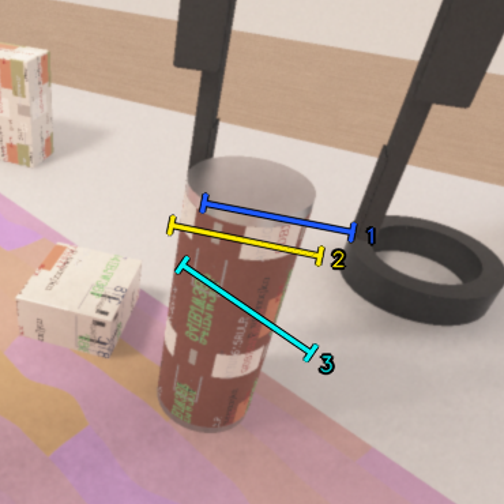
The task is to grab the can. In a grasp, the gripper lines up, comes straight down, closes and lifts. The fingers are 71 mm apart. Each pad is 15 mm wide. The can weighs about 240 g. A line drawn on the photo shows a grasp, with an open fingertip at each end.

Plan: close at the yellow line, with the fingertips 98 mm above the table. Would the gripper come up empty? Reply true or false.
false
